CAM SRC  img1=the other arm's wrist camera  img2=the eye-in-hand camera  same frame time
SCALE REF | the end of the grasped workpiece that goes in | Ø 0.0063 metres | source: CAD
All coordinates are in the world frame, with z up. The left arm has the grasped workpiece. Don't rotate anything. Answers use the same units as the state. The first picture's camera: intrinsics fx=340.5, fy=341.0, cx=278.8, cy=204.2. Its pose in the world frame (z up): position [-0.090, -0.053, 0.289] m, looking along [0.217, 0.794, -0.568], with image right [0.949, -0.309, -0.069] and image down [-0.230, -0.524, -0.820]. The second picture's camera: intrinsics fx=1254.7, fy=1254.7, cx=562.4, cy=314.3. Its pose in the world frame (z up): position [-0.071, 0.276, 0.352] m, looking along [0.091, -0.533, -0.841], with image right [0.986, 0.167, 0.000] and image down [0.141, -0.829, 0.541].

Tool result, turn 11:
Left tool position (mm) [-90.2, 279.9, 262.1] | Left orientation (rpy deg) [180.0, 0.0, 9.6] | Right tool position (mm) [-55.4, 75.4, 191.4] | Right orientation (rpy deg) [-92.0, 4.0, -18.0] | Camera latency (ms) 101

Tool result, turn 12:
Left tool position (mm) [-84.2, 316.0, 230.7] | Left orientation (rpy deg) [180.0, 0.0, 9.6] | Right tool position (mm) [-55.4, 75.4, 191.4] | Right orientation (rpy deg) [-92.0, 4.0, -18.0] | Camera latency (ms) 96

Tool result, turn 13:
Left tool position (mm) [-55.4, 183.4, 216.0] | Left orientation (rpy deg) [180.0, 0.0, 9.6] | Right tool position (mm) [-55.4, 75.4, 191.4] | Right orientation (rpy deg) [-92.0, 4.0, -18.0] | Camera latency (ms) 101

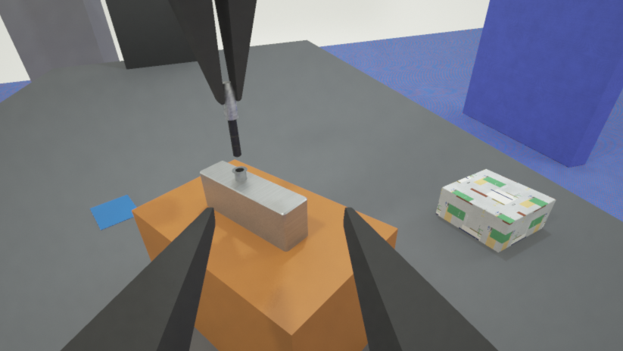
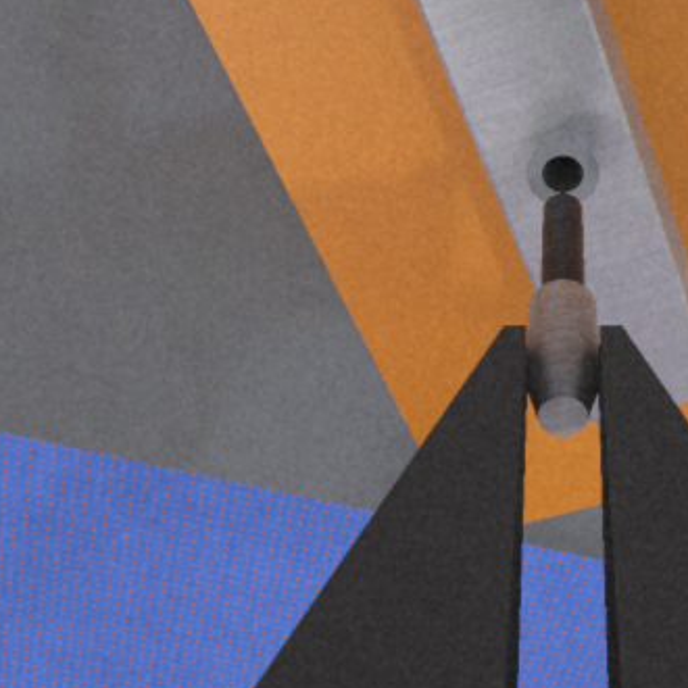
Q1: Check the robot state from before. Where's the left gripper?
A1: [-55.4, 183.4, 216.0]

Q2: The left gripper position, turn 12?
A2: [-84.2, 316.0, 230.7]

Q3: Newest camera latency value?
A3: 101 ms

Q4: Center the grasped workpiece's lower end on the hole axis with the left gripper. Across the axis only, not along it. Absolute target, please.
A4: [-55.4, 183.4, 216.0]
